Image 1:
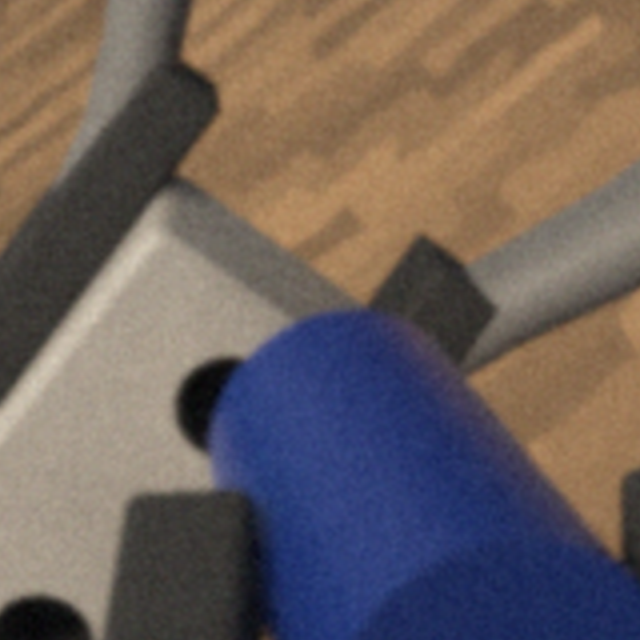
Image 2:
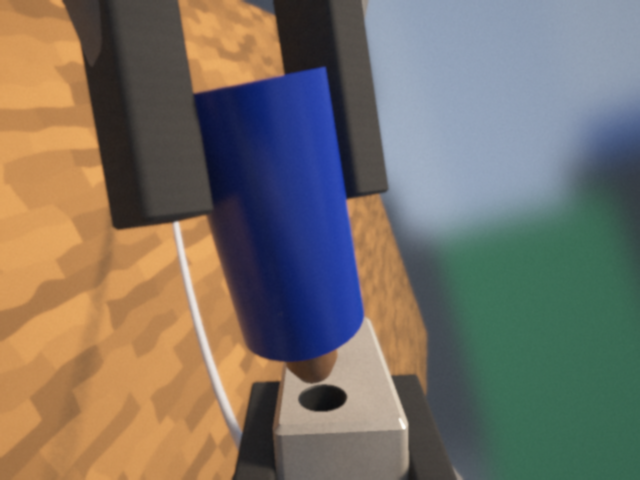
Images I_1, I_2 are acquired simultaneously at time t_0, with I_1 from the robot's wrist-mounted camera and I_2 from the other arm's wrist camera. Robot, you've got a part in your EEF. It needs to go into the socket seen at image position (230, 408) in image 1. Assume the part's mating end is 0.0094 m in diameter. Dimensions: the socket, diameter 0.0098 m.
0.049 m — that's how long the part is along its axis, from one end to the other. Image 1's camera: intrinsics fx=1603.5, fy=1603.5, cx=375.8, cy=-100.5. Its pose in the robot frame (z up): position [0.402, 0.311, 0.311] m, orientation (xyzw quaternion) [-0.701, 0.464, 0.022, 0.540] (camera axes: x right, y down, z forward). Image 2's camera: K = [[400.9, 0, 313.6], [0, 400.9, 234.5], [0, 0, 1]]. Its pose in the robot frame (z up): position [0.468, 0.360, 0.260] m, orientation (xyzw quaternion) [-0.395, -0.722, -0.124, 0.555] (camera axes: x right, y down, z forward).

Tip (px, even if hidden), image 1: [311, 387]
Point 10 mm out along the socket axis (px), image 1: [221, 465]
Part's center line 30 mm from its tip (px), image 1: [408, 555]
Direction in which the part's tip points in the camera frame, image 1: [-0.25, -0.08, 0.96]
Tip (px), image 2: [314, 370]
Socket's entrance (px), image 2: [322, 397]
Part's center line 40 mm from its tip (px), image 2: [264, 151]
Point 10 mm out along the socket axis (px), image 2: [320, 353]
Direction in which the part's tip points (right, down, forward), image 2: [0.18, 0.91, 0.38]
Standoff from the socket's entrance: 12.4 mm
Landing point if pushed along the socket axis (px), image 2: [318, 432]
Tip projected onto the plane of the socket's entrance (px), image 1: [315, 322]
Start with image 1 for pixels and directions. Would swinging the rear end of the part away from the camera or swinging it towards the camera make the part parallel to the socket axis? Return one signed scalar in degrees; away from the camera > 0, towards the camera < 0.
+7
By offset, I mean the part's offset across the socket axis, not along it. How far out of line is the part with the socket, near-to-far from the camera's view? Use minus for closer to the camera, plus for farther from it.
-9.3 mm
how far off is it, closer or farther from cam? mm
closer, 9.3 mm
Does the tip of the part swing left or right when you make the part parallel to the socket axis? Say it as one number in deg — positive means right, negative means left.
+13
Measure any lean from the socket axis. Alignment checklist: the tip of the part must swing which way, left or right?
right
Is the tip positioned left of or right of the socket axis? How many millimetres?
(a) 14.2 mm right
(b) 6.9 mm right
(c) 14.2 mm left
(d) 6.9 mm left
b
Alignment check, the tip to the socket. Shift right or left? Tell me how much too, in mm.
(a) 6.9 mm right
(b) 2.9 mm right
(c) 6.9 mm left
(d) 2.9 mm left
c
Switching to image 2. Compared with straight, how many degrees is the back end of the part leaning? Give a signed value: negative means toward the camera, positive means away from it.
-13°
